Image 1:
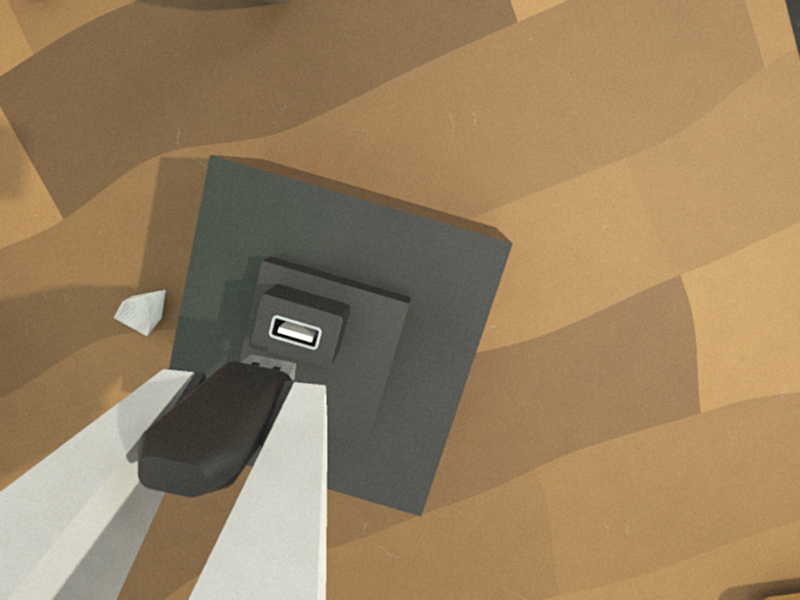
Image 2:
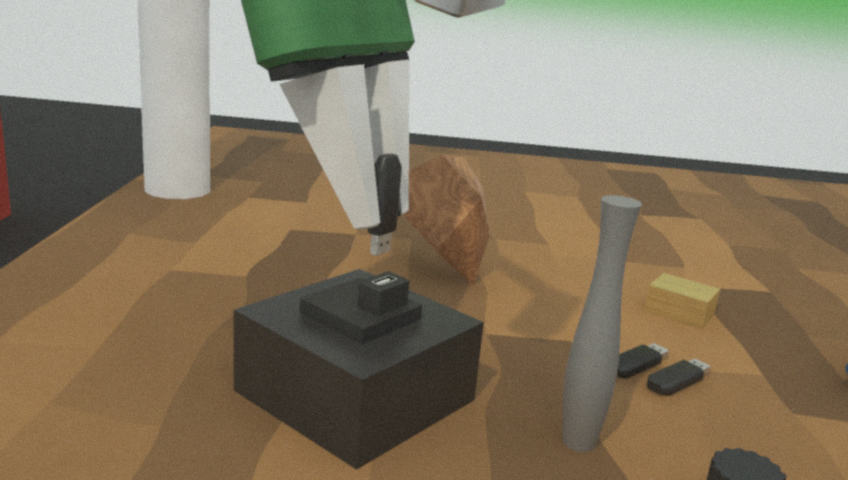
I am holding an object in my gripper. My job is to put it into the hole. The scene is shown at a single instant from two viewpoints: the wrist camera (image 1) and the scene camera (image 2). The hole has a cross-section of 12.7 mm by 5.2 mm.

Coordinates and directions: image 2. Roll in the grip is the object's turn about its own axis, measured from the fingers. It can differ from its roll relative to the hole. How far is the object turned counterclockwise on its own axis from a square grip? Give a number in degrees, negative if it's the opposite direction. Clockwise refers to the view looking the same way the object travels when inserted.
-6.0

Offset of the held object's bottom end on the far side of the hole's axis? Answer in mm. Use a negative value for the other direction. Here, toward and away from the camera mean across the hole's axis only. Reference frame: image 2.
+4.4

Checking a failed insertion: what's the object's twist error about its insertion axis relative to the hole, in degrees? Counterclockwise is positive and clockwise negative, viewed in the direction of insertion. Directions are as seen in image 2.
5.7°

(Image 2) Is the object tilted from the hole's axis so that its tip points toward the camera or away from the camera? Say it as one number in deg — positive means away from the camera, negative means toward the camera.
-0.3

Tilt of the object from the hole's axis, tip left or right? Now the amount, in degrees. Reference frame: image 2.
left, 0.8 degrees

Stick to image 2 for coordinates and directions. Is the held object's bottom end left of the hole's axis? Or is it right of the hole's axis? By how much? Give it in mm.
left, 3.3 mm

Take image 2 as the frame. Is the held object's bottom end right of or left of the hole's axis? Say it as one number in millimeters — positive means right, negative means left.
-3.3

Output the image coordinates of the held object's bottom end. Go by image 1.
[272, 366]

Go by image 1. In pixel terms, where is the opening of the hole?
[295, 332]

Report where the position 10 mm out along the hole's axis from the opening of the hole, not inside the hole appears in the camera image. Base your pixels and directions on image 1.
[285, 343]

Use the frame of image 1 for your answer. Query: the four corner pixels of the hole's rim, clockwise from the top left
[275, 317], [319, 330], [315, 347], [271, 334]

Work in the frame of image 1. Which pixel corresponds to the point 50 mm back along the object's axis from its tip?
[179, 467]

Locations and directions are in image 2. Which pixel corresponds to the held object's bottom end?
[380, 252]

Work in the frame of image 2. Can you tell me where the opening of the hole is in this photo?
[384, 280]

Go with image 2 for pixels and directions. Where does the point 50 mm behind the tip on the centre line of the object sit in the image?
[387, 161]

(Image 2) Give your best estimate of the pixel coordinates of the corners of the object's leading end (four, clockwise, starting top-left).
[369, 253], [383, 248], [390, 250], [376, 256]

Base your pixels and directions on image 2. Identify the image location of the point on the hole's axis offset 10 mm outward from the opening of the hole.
[385, 262]

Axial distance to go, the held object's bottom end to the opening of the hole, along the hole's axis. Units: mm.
14.1 mm

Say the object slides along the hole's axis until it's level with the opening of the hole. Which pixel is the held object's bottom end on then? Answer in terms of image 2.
[378, 276]

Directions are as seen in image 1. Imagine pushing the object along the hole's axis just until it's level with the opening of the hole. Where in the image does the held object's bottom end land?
[287, 349]
